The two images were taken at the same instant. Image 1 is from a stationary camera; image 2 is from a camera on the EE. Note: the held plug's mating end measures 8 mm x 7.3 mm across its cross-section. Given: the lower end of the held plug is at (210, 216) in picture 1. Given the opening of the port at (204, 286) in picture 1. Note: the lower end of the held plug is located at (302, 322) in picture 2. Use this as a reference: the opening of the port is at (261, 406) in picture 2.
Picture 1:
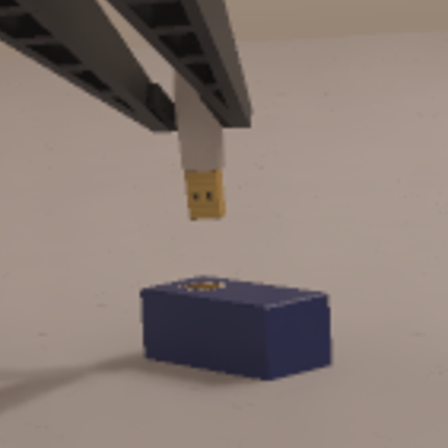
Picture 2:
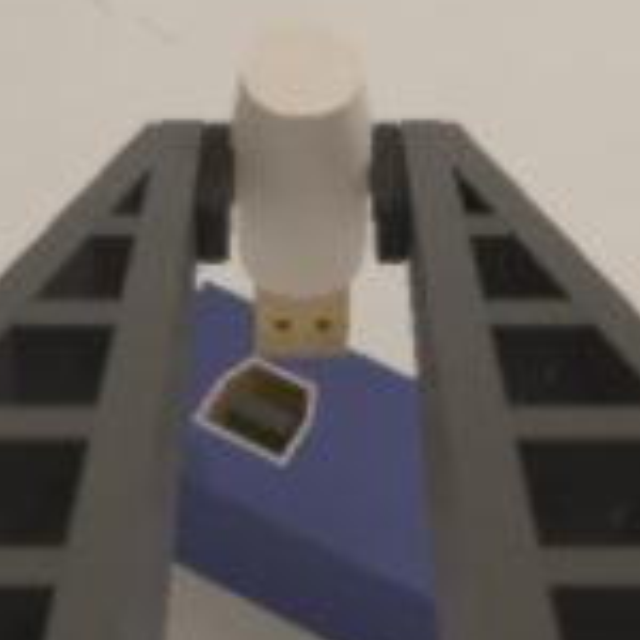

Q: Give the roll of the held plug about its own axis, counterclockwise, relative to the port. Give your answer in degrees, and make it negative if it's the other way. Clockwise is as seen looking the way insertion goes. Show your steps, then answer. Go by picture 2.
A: Across its tip, its midline runs from (257, 322) to (347, 322)
Matched to the port, that would run from (262, 303) to (342, 341)
So it's rolled about 29° counterclockwise
So: 29
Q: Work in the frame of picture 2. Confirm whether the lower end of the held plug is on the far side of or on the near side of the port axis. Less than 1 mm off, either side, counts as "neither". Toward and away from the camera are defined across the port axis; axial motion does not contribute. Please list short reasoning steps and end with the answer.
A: Picture 2: tip at (302, 322), port at (261, 406)
Picture 1: tip at (210, 216), port at (204, 286)
Let g be the gap along the axis, d the offset away from picture 2's camera, and s the offset to the right in picture 2
s ≈ 3.3 mm
In picture 2 it looks 7.6 mm out along the axis: 0.52 g + 0.85 d - 0.01 s = 7.6
In picture 1 it looks 16.7 mm out along the axis: 0.98 g + 0.16 d - 0.07 s = 16.7
Solving: g = 17.6 mm, d = -1.8 mm
So: near side
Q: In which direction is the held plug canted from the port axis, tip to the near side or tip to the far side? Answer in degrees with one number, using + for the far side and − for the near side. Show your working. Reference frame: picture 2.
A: If it were straight, the held plug would be seen about 34° from end-on
It's seen about 30° from end-on
Its tail end leans 34 - 30 = 4° to the near side, so its tip points to the far side
So: 4
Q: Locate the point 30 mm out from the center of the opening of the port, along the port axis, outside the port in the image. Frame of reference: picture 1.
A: (197, 164)
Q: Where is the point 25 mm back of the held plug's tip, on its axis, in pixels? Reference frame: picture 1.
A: (198, 114)
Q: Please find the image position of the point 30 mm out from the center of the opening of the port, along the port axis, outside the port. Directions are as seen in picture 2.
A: (269, 220)
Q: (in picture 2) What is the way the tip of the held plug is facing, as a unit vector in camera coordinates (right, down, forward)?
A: [0.00, 0.57, 0.82]
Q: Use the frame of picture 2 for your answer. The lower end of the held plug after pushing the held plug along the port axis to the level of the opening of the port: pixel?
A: (295, 425)
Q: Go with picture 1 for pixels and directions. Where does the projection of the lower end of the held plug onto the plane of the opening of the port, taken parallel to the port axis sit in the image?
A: (214, 288)
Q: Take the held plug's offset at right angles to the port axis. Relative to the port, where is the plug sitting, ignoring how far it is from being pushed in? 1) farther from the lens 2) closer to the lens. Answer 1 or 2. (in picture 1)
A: 2
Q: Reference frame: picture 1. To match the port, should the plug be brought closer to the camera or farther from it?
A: Farther
